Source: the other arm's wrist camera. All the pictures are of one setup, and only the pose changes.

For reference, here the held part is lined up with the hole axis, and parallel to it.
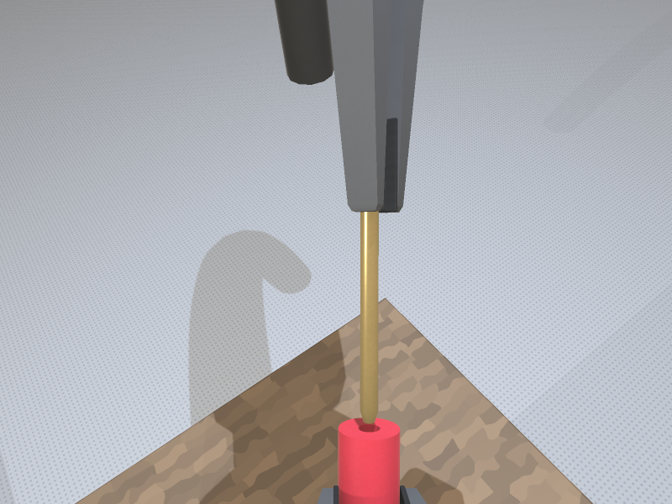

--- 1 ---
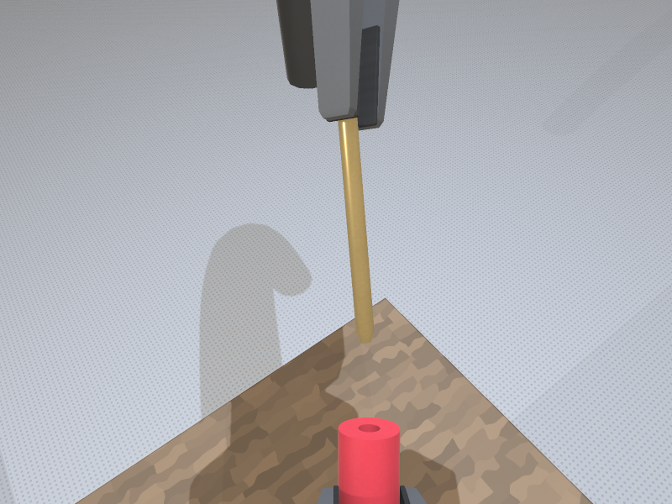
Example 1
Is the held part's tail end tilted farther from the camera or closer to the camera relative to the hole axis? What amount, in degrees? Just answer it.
closer, 7.8 degrees

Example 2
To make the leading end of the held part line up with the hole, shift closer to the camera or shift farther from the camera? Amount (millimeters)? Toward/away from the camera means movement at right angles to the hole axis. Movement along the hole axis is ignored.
farther, 1 mm
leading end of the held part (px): [366, 341]
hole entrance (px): [369, 428]

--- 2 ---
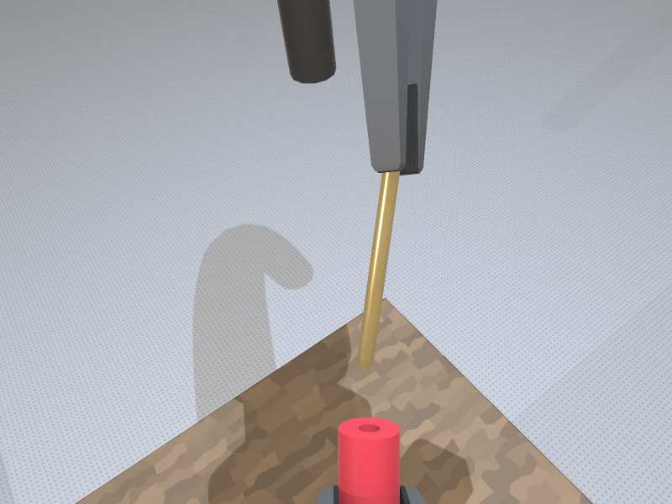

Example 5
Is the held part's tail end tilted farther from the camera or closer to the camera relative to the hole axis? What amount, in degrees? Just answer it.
closer, 1.8 degrees

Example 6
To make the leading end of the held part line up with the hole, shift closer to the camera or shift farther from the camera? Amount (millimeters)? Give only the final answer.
closer, 10 mm
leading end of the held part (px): [364, 367]
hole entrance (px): [369, 428]

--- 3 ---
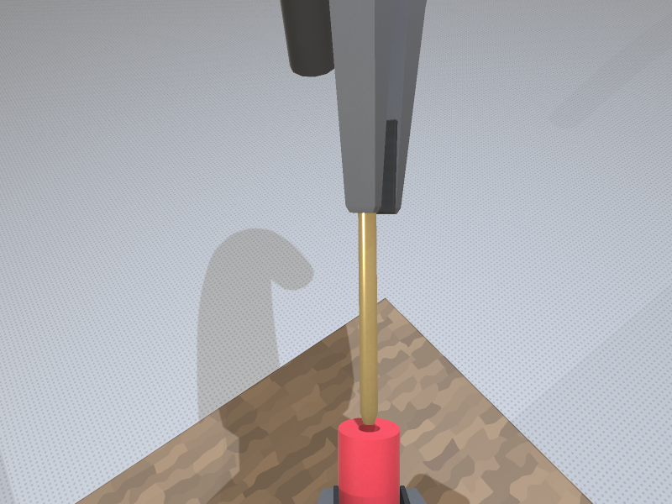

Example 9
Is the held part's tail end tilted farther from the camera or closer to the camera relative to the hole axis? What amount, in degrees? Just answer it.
farther, 0.2 degrees

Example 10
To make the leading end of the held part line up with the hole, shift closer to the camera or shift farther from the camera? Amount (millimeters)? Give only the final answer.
0 mm
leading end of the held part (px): [369, 423]
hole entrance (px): [369, 428]

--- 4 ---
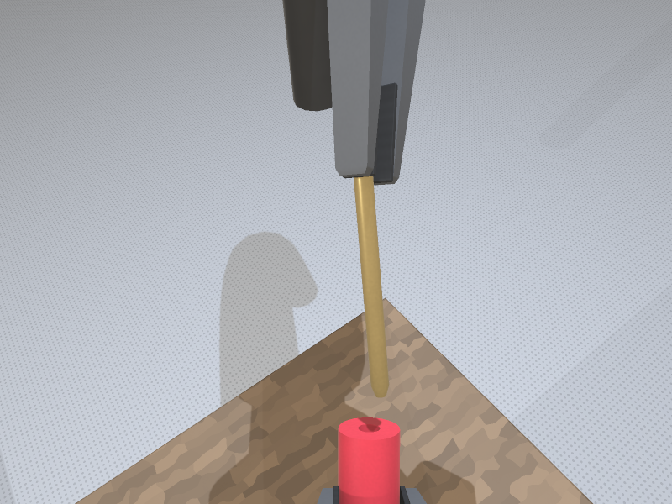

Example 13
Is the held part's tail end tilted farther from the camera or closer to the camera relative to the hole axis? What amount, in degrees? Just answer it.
closer, 7.1 degrees

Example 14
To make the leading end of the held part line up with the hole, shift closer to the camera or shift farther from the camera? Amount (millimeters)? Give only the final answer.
farther, 2 mm
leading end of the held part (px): [380, 395]
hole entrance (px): [369, 428]
